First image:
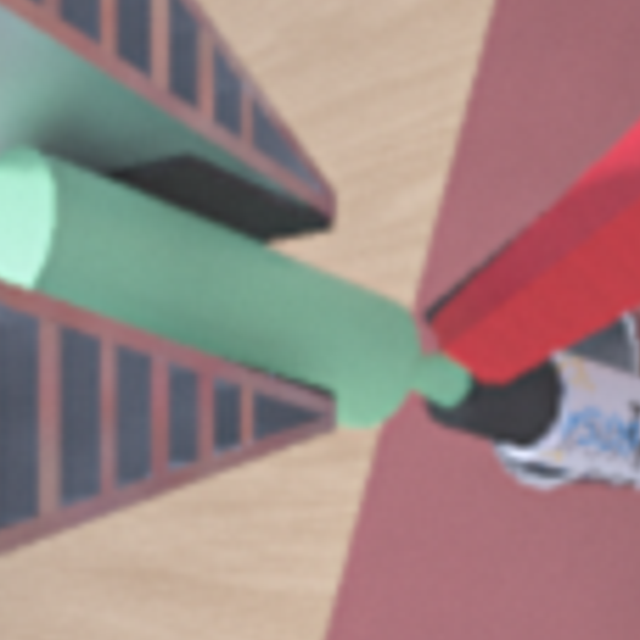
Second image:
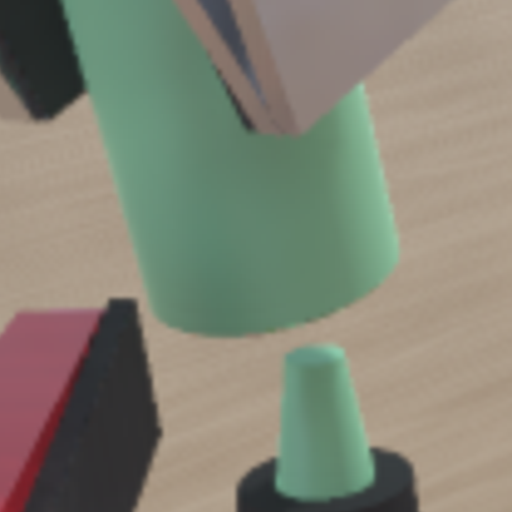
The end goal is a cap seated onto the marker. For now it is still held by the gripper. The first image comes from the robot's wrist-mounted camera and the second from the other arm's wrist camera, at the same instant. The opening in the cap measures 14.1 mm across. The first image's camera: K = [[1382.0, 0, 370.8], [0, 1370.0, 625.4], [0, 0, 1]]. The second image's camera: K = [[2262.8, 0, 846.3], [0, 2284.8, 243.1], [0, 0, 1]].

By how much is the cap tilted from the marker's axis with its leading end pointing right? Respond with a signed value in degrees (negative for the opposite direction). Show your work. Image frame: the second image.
Leading end at [276, 277]
10 mm back along its center line: [240, 137]
If it were straight, that would be at [262, 128]
The difference has a component of 22.0 px left
At about 16.22 px/mm, that's 22.0 / 16.22 = 1.4 mm
Its rear end leans asin(1.4 / 10) = 8° that way, so its leading end points right
So: +8
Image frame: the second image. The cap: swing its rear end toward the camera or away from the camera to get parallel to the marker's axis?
away
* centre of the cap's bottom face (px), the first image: [369, 363]
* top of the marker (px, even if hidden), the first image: [398, 365]
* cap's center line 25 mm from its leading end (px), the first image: [211, 307]
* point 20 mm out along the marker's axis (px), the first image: [262, 327]
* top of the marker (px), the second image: [314, 355]
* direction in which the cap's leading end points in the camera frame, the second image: [0.12, 0.89, 0.44]
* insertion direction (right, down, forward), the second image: [0.01, 0.95, 0.31]
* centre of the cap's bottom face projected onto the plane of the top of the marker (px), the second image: [284, 359]
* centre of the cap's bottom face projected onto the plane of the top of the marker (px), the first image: [405, 373]
